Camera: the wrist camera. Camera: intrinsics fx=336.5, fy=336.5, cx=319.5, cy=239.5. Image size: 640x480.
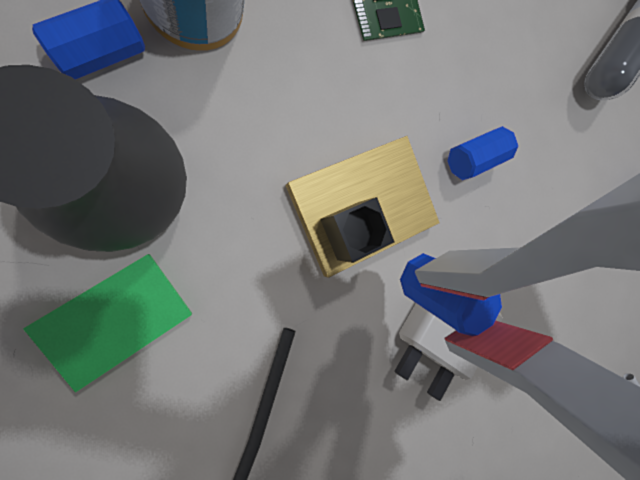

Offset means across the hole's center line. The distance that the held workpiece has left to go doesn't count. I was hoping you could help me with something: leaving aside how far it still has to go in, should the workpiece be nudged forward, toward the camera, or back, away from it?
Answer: forward
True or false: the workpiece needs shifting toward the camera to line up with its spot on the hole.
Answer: True
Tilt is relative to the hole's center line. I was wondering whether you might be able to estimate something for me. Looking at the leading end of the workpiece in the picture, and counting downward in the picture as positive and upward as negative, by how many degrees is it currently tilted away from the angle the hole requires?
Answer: -15°
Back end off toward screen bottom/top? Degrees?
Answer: Toward screen bottom, 15°
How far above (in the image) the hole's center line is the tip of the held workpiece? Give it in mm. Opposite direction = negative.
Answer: -16.8
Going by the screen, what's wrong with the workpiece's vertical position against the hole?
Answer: It's low
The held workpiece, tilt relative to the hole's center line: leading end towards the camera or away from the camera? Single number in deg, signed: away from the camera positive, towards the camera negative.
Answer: -8
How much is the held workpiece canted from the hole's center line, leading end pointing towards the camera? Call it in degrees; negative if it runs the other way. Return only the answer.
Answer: 8
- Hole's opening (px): (365, 229)
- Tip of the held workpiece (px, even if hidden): (418, 275)
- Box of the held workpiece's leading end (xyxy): [401, 255, 434, 294]
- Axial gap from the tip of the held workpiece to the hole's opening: 11.3 mm
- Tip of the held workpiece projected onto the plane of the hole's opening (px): (403, 272)
